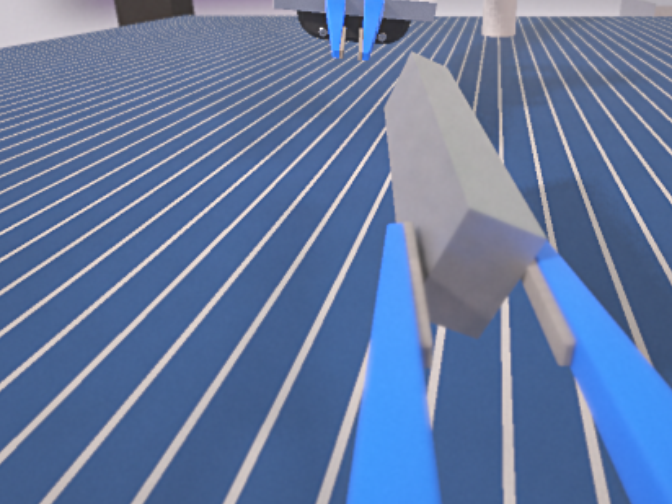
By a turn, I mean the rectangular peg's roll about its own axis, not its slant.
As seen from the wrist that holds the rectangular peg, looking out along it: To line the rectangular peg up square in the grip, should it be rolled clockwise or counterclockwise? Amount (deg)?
25 degrees counterclockwise
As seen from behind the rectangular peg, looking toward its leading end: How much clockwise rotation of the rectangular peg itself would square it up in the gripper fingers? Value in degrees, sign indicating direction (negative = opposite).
-25
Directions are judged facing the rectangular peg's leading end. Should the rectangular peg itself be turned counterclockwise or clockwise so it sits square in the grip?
clockwise
